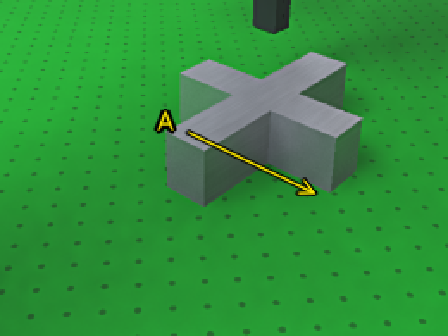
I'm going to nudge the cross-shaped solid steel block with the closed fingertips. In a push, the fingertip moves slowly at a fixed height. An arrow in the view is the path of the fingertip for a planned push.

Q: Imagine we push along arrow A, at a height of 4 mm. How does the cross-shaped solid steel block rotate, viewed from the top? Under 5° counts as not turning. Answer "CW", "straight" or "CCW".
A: CCW
